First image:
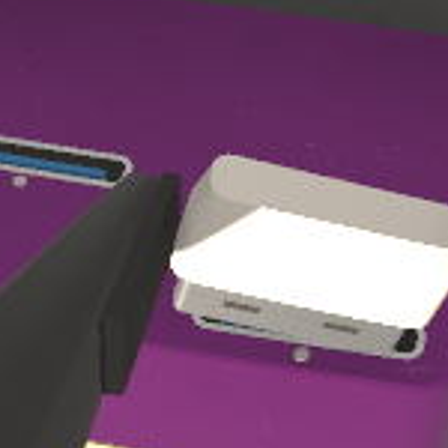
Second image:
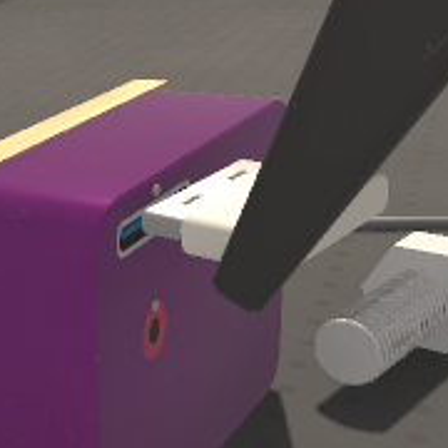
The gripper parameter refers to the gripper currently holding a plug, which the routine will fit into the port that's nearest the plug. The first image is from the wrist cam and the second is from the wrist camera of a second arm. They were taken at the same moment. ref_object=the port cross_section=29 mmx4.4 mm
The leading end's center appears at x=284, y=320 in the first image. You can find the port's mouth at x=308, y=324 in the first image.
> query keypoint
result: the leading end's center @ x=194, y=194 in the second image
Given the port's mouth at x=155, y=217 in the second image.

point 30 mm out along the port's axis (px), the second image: x=336, y=242
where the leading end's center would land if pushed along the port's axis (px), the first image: x=284, y=347
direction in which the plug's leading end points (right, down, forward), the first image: [-0.34, 0.65, 0.68]
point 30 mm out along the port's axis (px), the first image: x=313, y=172

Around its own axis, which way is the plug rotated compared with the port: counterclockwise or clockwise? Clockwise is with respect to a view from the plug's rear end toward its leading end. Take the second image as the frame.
counterclockwise

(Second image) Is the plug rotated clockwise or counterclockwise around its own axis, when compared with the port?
counterclockwise
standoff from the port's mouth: 6 mm

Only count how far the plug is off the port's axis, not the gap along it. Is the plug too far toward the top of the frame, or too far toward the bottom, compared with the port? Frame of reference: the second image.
Too far toward the top
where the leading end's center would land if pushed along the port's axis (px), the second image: x=161, y=190
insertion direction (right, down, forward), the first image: [-0.09, 0.73, 0.68]
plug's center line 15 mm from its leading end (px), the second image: x=273, y=209

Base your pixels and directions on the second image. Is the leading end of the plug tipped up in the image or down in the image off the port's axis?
up

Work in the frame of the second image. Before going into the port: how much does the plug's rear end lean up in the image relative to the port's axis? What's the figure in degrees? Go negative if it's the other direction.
-3.4
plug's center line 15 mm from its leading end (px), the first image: x=316, y=256

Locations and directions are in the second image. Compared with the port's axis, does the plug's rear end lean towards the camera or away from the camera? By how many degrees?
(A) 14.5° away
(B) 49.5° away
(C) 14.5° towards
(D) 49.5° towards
C

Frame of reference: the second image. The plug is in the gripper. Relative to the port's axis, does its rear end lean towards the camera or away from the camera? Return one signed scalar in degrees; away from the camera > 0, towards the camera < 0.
-14.5

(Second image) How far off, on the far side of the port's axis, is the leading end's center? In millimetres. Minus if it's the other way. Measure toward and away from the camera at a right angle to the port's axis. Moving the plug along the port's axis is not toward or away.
1

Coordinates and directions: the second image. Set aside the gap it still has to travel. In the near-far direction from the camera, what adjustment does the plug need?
Move it nearer the camera.
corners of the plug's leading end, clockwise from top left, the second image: x=139, y=212, x=243, y=157, x=245, y=178, x=142, y=235

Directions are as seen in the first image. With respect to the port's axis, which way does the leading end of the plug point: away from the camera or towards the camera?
away

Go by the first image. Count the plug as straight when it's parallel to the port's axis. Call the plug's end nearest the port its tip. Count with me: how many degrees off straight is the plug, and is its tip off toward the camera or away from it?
3.8 degrees, away from the camera.
